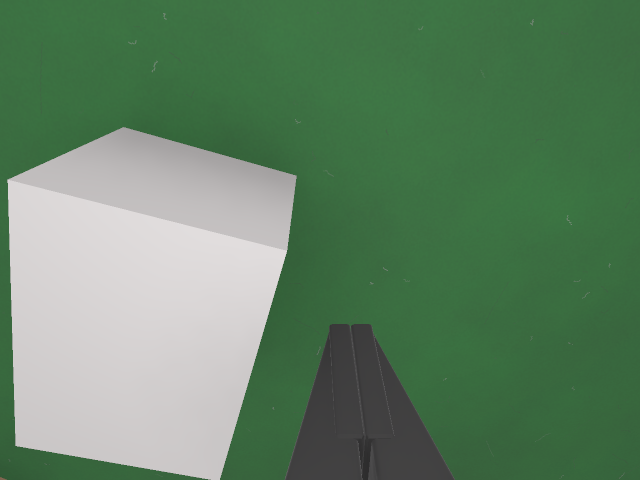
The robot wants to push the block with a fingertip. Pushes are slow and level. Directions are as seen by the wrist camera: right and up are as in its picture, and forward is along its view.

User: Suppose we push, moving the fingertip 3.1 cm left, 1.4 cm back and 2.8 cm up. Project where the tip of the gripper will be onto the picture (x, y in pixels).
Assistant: (223, 249)

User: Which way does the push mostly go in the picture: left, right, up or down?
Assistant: left

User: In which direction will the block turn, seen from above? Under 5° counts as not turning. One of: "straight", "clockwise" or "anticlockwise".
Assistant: anticlockwise
